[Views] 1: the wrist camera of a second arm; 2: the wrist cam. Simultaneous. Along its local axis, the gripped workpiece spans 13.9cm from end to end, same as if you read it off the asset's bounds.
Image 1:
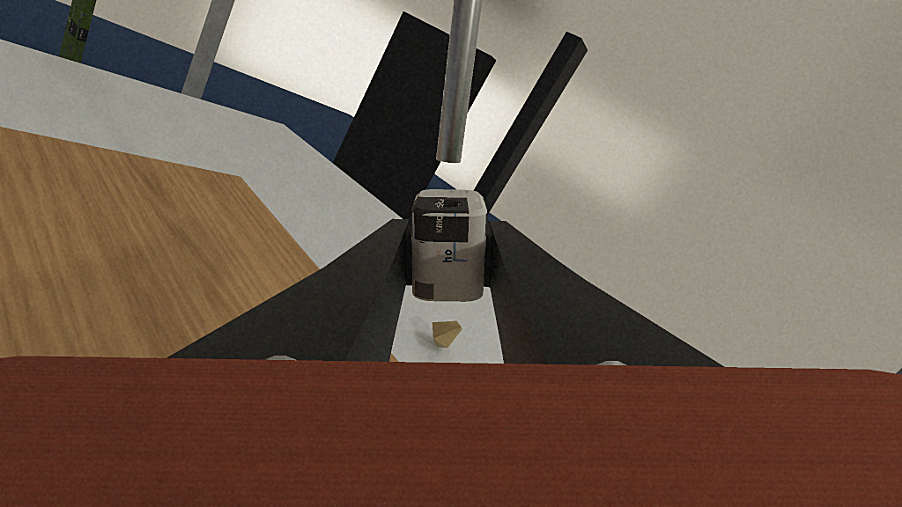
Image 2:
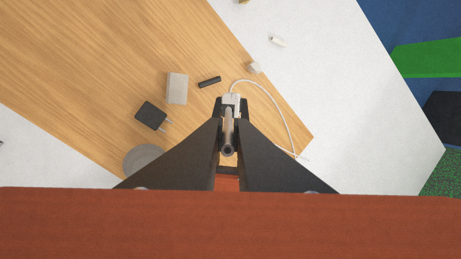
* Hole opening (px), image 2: [229, 110]
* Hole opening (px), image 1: [448, 203]
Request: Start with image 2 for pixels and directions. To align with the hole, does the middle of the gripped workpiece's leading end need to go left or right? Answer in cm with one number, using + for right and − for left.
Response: 0.0
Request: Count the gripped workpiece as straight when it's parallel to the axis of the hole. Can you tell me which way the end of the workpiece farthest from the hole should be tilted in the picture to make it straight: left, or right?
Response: Left
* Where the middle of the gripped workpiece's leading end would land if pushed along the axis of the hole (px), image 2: [229, 108]
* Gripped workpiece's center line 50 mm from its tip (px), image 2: [228, 118]
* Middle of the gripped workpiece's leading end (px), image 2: [228, 109]
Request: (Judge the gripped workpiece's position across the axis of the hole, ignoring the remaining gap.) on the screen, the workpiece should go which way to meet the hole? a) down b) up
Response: a
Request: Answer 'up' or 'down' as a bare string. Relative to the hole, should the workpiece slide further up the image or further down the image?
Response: down
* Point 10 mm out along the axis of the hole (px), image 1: [448, 168]
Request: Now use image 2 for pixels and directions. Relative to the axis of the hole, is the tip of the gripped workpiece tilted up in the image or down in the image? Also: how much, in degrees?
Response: Up, 2°
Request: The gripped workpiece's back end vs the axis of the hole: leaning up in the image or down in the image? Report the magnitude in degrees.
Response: Down, 2°
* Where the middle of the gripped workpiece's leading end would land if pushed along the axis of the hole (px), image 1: [447, 201]
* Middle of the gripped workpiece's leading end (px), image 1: [448, 160]
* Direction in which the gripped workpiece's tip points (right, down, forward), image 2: [0.00, -0.23, 0.97]
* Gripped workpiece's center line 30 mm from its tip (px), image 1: [462, 44]
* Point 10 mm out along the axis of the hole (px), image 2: [228, 111]
